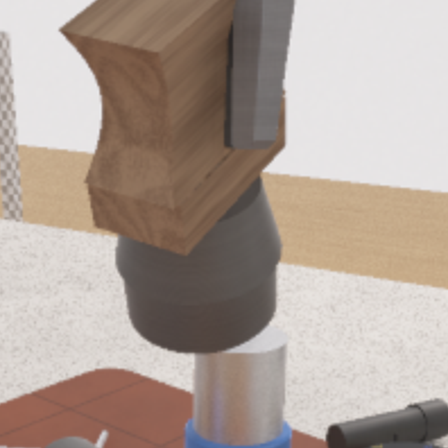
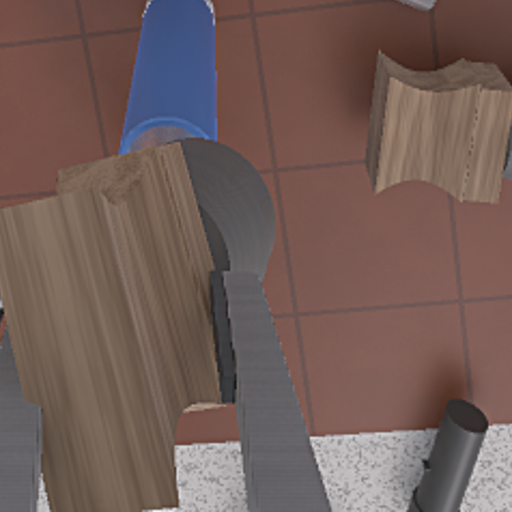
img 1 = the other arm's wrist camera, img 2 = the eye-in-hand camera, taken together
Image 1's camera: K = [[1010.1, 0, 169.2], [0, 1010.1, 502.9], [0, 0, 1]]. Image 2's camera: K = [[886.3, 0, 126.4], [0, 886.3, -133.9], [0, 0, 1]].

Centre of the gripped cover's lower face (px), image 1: (202, 303)
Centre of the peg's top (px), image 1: (241, 336)
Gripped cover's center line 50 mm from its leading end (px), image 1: (184, 81)
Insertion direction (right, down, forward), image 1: [0.00, 0.88, 0.48]
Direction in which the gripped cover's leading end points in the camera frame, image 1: [0.09, 0.63, 0.77]
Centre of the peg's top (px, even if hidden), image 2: (163, 216)
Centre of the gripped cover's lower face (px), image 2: (199, 216)
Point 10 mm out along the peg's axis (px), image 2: (161, 245)
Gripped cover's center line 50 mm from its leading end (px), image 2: (117, 306)
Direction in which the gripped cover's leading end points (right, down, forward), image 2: [0.33, 0.09, 0.94]
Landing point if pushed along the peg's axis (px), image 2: (199, 198)
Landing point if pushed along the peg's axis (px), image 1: (201, 331)
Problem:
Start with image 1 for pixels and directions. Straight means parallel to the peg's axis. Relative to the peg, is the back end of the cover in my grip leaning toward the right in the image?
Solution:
No
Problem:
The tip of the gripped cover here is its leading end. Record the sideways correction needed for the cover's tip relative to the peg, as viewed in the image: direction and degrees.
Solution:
Left, 4°
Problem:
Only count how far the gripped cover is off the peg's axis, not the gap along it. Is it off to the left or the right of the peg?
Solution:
left
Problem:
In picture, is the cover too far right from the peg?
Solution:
No
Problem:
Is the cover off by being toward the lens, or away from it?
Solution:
Away from the lens, 3 mm.
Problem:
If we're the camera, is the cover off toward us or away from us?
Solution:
away from us
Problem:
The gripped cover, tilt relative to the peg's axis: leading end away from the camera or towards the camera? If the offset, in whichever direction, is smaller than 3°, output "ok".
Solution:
Away
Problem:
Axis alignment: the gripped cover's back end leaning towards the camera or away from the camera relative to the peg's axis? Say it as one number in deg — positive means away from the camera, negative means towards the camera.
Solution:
-22
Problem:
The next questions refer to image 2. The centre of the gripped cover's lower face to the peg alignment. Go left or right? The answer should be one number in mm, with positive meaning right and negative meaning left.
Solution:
-8
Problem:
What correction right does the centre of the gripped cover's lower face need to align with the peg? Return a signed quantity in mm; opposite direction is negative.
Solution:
-8
